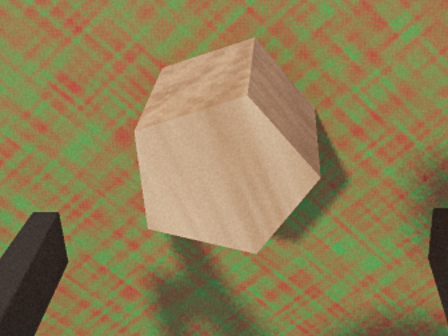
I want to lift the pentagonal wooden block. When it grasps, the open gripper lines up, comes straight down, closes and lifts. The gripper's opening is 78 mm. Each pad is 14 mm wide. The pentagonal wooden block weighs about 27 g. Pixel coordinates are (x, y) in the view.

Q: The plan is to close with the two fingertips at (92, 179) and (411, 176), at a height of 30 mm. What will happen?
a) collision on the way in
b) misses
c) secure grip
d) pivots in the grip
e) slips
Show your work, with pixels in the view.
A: Way in: clear.
The fingers overlap it by 4 mm from their tips.
Width at the pads: 42 mm
Once gripped, the pads press on it head-on.
Weight: about 27 g
Center of mass: (227, 141), 3 mm horizontally from the middle of where it's gripped
The pads can hold that.
Answer: c
